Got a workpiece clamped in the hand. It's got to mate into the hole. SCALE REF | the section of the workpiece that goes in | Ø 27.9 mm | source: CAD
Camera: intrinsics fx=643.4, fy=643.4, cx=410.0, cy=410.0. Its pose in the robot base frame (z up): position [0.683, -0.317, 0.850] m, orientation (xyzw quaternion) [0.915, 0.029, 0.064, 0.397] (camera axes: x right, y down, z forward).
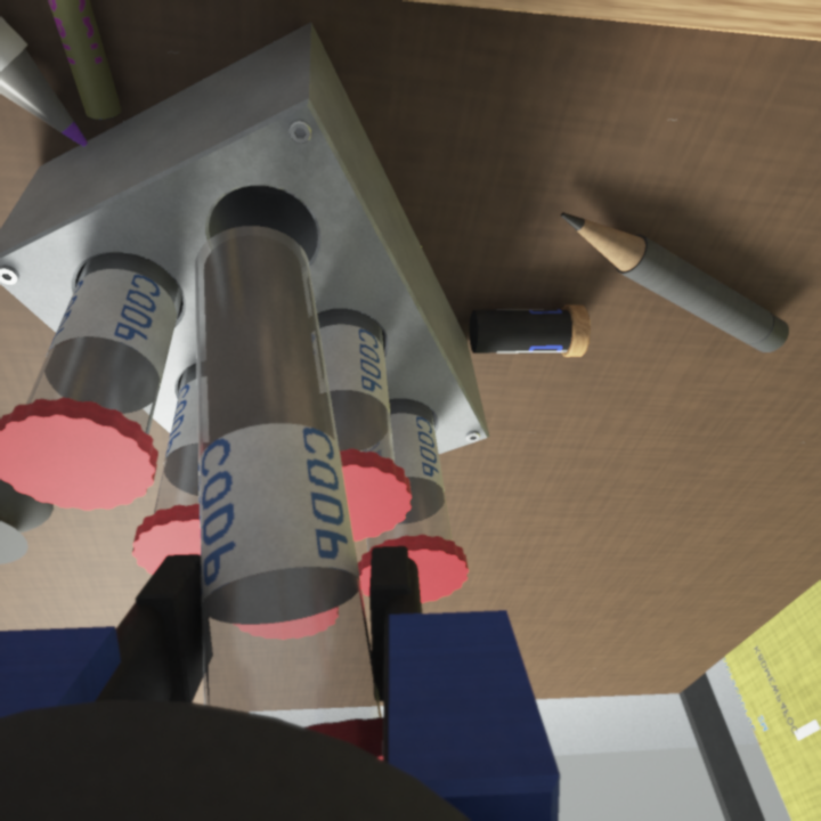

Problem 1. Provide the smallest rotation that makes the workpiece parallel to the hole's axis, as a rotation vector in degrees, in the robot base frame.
[-8, -7, 0]
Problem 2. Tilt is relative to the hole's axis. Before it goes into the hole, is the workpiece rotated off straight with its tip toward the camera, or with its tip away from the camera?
It's rotated with its tip toward the camera.
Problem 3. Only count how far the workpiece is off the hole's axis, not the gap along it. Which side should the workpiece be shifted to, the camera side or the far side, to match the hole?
The far side, 4 mm.
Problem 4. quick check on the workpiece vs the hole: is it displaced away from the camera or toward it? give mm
toward the camera, 4 mm
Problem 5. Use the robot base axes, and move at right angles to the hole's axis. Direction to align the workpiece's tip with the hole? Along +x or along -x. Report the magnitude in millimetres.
+x, 1 mm
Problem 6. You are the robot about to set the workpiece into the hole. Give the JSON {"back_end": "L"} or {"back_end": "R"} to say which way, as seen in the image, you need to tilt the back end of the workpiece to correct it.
{"back_end": "L"}
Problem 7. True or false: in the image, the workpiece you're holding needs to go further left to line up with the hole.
False
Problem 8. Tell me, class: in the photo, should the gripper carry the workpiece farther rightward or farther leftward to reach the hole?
It should carry it farther rightward.
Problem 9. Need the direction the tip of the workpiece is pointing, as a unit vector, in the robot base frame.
[-0.12, 0.14, -0.98]
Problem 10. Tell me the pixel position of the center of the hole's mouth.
[264, 236]
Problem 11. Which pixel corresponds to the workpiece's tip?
[253, 268]
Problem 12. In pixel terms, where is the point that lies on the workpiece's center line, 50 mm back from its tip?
[268, 434]
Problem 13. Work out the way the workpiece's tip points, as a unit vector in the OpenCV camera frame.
[-0.20, -0.82, 0.54]
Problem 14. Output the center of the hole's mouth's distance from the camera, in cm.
19.1 cm
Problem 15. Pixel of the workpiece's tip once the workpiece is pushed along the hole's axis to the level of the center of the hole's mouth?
[258, 221]
